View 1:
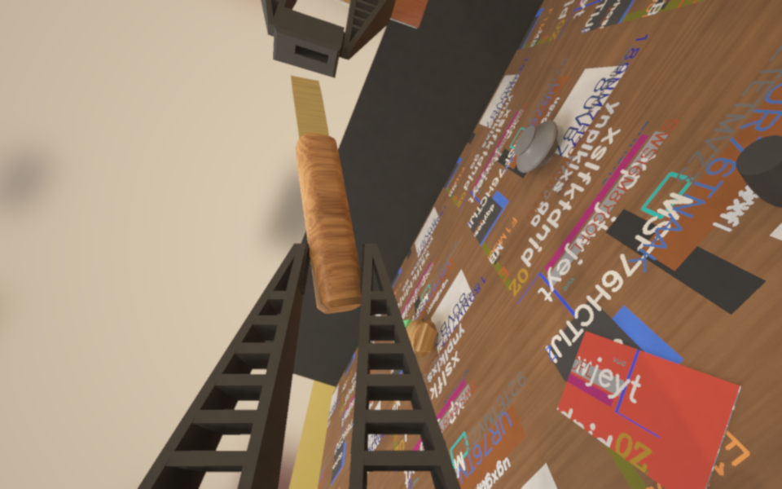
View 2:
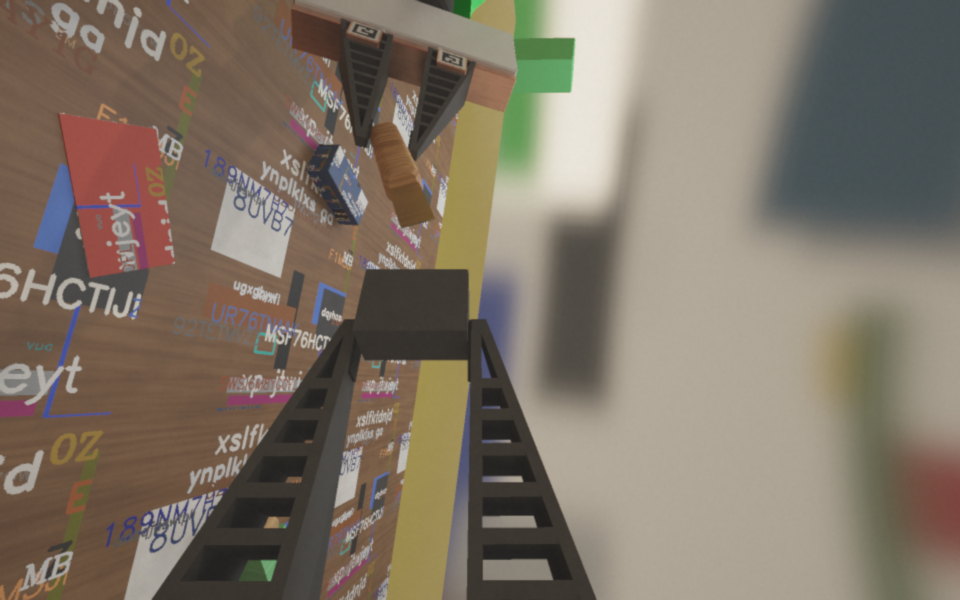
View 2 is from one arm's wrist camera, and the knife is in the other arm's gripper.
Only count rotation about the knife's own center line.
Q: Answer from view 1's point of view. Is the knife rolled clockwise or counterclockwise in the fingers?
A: clockwise
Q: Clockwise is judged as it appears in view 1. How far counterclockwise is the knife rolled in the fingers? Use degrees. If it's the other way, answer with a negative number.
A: -25
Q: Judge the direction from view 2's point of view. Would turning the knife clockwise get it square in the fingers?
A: yes
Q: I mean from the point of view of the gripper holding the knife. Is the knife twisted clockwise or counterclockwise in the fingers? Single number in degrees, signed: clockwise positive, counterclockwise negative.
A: 25
